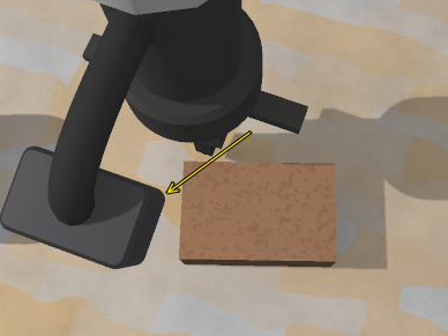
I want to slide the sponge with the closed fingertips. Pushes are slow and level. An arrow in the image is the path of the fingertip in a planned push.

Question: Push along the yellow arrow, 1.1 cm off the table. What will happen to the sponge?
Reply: It slides, and turns counterclockwise by about 20° (seen from above).
